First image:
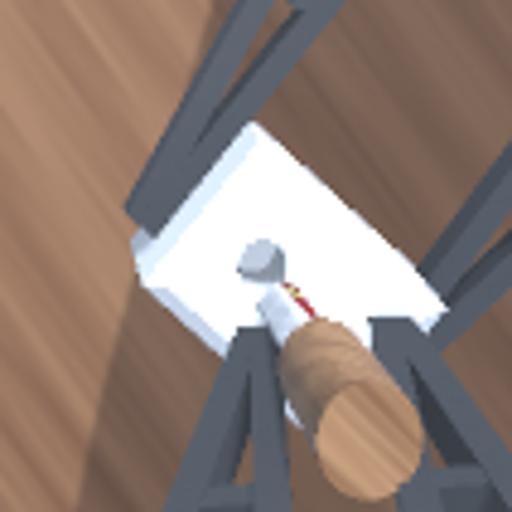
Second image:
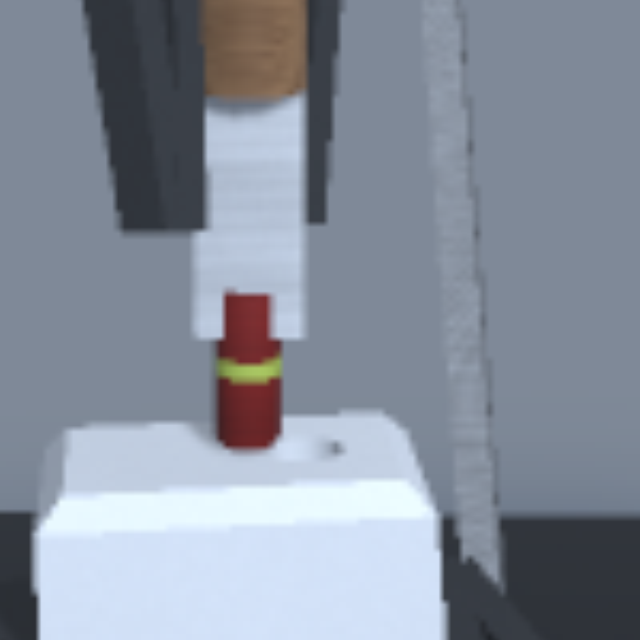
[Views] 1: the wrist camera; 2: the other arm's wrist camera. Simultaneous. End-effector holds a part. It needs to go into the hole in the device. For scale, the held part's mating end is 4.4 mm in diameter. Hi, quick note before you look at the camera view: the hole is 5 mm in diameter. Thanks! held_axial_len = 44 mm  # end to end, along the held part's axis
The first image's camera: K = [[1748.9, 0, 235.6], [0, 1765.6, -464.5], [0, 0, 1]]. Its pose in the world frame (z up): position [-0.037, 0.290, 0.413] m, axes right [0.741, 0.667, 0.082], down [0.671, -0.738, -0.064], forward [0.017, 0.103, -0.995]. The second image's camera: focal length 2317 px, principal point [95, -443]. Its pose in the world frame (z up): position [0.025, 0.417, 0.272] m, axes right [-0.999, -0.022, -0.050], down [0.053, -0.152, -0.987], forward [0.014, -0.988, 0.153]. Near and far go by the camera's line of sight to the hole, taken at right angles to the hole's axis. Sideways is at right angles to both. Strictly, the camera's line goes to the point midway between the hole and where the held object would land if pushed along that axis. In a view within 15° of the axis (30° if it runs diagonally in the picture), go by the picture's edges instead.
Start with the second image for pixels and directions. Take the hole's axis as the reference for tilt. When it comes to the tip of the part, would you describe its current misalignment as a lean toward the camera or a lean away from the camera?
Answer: Away

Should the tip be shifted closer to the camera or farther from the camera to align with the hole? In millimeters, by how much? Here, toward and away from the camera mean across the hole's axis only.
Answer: 1.2 mm closer

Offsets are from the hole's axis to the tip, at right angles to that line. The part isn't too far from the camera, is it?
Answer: Yes, it is.

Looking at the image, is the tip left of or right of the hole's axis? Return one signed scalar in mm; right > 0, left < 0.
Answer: -3.8

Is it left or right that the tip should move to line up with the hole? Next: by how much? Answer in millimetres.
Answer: 3.8 mm right
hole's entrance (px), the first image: [262, 266]
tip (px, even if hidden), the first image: [282, 304]
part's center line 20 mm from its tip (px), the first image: [316, 357]
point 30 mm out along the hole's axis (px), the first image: [318, 371]
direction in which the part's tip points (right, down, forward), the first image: [-0.12, 0.20, 0.97]
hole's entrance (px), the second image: [305, 449]
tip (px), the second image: [247, 441]
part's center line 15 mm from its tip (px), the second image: [247, 214]
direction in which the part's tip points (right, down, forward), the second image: [0.00, 1.00, -0.03]
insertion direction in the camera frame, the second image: [0.05, 1.00, -0.07]
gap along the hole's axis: 0.3 mm
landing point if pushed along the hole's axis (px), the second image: [247, 446]
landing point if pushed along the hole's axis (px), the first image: [281, 303]

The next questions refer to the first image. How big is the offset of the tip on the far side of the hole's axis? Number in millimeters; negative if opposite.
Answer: 4.0

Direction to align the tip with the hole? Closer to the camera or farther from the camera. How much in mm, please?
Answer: 4.0 mm closer
